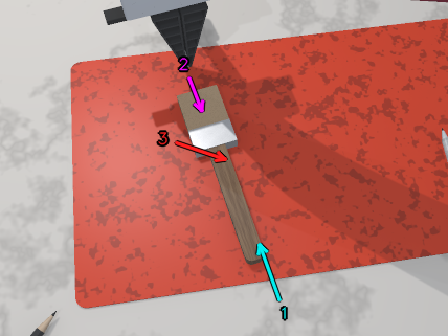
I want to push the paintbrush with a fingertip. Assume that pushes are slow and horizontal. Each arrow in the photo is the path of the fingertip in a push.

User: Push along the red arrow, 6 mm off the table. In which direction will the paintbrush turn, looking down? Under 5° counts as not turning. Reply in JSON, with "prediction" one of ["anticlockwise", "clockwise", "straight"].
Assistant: {"prediction": "straight"}
